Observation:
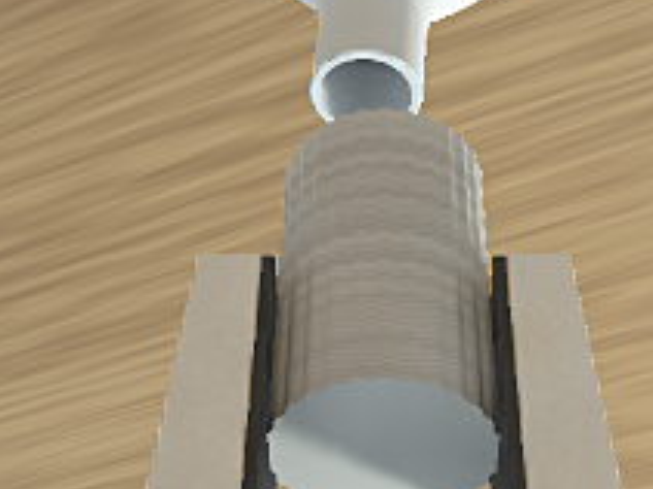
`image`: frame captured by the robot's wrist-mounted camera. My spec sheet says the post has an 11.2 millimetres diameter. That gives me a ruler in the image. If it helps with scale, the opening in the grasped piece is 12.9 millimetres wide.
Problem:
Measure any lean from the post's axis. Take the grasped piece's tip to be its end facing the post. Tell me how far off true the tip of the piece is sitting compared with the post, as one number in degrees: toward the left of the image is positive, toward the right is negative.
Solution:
3°

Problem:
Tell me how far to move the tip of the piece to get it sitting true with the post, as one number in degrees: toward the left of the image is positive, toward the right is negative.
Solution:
-3°

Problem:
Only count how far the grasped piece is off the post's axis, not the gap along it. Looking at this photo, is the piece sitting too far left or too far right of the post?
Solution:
It's sitting too far right.

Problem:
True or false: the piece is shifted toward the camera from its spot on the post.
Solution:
False

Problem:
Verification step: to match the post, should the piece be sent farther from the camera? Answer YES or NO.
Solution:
NO
